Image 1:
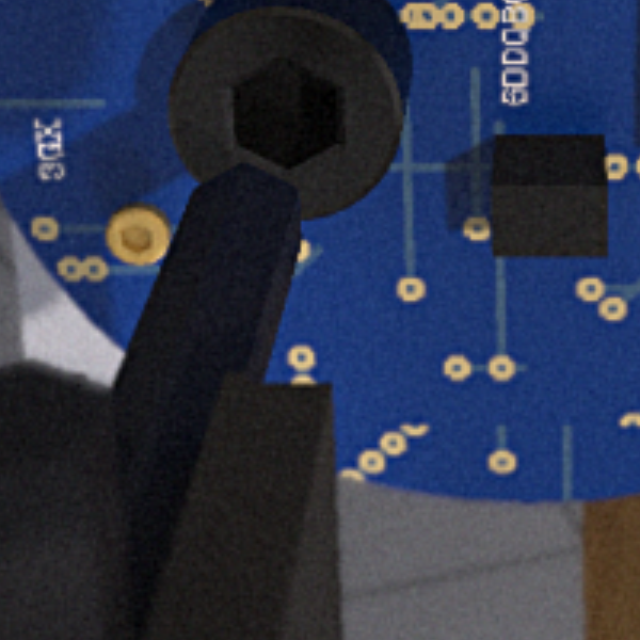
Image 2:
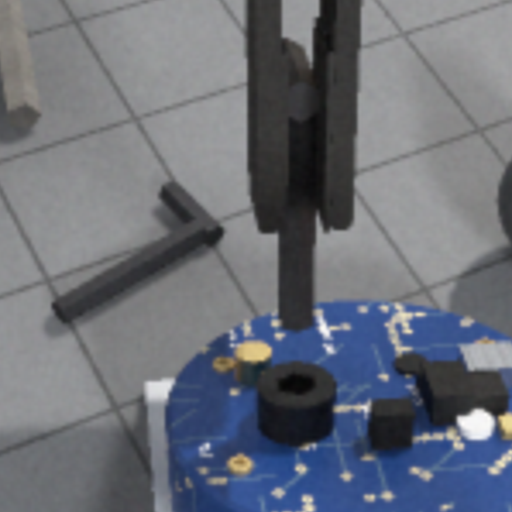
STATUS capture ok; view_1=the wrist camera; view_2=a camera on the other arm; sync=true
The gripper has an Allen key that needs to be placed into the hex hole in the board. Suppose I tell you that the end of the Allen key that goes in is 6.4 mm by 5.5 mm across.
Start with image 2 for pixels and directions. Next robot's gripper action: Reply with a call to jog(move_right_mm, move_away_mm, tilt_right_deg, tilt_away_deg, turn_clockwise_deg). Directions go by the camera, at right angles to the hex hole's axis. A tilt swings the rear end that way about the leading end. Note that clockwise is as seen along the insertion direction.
jog(0.2, 0.0, 0, 0, 0)
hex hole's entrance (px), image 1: x=284, y=119
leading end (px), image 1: x=249, y=212
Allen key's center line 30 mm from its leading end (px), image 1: x=119, y=589
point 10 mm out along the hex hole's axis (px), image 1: x=258, y=196
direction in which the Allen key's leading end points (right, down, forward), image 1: [0.00, -0.32, 0.95]
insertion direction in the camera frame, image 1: [0.00, -0.32, 0.95]
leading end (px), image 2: x=296, y=323
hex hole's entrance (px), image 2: x=296, y=382
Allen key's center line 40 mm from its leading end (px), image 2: x=298, y=94
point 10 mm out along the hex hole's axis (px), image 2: x=297, y=333
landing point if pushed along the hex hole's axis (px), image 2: x=295, y=382
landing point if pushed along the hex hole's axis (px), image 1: x=281, y=118
